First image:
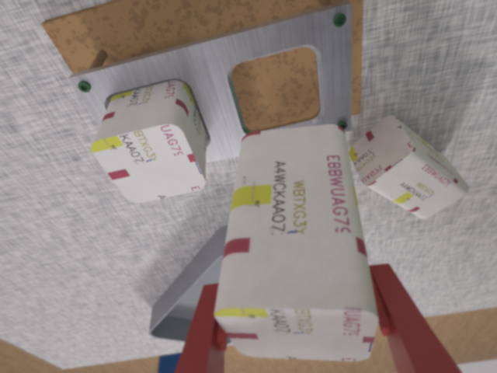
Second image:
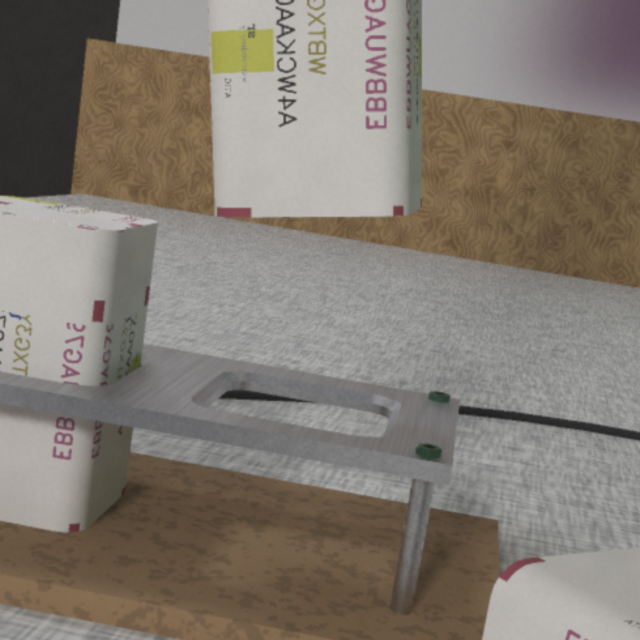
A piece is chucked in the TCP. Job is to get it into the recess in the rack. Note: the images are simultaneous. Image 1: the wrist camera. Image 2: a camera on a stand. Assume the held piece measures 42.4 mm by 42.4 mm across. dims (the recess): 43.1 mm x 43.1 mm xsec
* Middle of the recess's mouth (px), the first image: (278,95)
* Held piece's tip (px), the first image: (295,166)
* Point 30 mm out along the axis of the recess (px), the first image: (287,129)
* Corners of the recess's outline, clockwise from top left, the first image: (228,68), (316,45), (322,119), (247,136)
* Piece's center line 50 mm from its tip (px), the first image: (296,269)
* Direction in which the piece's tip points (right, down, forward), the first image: [0.09, -0.73, 0.68]
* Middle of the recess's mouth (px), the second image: (301,401)
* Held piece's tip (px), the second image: (323,211)
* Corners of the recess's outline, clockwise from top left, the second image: (193,404), (232,370), (395,399), (380,438)
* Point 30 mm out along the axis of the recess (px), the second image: (319,279)
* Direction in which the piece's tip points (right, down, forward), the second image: [0.02, 0.98, 0.20]
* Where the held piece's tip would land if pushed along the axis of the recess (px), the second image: (293,408)
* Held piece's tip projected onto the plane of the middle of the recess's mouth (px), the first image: (279,109)

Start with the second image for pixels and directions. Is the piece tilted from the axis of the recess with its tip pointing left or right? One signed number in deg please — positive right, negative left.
+10

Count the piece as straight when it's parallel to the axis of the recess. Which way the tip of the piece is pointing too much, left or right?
It points too much to the right.

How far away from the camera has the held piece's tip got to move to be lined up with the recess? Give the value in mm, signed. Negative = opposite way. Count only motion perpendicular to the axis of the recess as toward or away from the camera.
+8.0

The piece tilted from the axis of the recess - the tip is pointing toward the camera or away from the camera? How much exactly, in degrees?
Toward, 1°
